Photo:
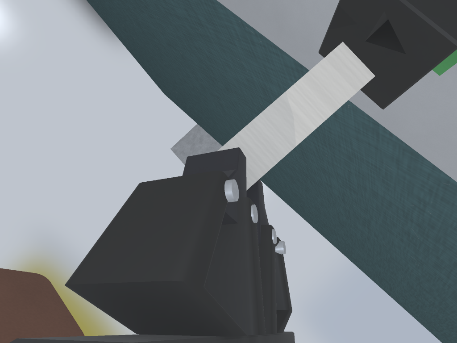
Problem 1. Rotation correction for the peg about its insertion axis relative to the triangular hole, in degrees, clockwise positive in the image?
+24
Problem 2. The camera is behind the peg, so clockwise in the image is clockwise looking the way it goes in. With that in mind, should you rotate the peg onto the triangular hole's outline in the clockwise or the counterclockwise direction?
Rotate it in the clockwise direction.
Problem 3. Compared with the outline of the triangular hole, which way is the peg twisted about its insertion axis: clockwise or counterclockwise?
It's twisted counterclockwise.
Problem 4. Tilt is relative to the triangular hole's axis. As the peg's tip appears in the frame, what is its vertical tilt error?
Tip tilted down
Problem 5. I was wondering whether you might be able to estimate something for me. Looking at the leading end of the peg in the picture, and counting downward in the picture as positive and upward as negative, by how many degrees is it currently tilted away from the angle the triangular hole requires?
+2°
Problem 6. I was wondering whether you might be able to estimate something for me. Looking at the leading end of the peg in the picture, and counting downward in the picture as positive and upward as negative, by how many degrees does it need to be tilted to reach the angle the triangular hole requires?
-2°
